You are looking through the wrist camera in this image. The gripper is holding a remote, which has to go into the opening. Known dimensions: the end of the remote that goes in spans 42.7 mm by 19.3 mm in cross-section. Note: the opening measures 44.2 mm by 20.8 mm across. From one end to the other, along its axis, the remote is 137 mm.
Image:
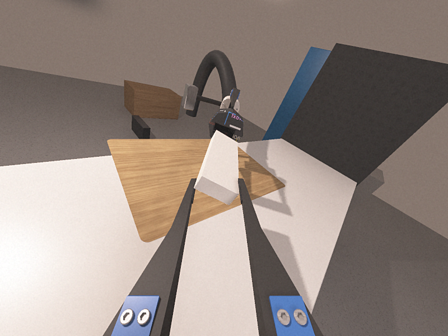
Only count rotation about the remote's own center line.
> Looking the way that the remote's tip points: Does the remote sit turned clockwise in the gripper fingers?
Yes
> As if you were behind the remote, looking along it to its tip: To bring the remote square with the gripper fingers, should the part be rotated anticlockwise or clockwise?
Anticlockwise
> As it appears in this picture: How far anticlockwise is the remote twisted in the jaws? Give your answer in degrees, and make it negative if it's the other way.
-29.7
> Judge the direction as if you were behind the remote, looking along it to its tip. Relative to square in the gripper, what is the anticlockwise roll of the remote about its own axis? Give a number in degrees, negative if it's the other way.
-29.7
